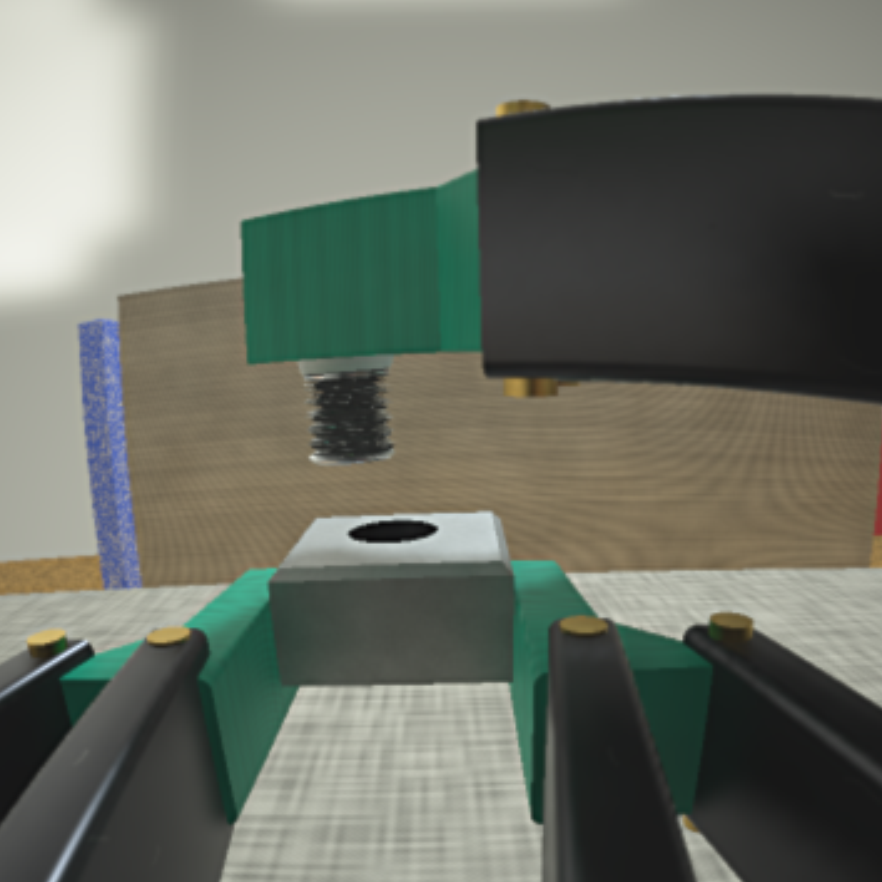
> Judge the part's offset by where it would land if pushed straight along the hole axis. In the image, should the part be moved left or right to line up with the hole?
Right

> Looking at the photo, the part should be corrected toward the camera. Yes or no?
No

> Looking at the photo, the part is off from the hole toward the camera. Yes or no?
Yes

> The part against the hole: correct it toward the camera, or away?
away
